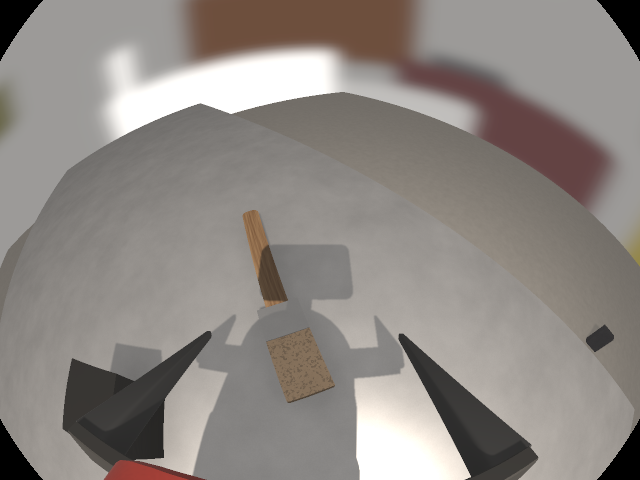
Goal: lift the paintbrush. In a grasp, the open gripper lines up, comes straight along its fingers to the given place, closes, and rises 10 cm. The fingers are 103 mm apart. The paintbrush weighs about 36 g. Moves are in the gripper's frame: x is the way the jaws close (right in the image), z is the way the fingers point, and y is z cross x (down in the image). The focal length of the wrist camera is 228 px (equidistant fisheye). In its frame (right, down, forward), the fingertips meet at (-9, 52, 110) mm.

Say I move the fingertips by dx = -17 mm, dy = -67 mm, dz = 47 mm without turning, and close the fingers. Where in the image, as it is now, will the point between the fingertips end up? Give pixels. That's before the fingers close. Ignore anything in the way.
(278, 210)

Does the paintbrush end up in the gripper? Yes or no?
No
